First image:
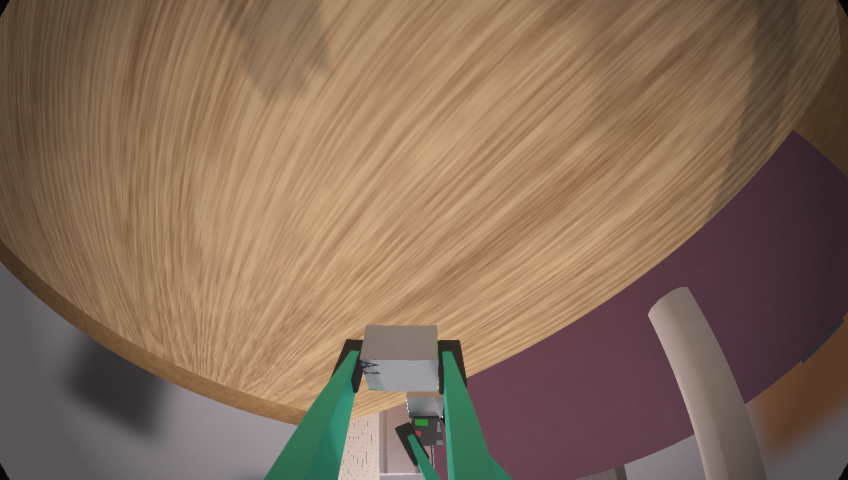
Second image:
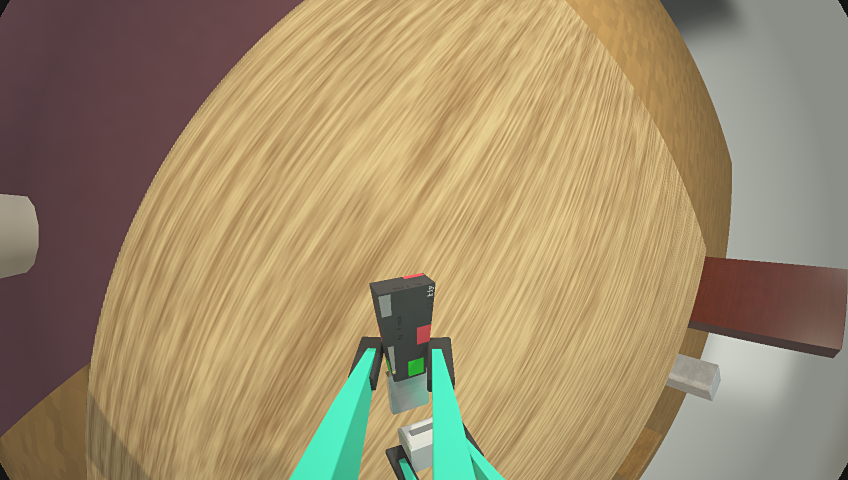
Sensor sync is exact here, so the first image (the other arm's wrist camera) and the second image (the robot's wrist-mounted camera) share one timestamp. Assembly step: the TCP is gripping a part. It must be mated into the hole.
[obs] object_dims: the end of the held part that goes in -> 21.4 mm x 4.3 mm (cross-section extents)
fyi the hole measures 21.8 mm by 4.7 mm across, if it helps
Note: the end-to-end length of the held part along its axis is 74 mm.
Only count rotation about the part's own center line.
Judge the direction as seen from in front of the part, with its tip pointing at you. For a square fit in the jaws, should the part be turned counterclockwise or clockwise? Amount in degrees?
counterclockwise, 27°
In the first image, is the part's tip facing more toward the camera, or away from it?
toward
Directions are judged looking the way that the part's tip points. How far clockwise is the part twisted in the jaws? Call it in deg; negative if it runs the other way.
-27
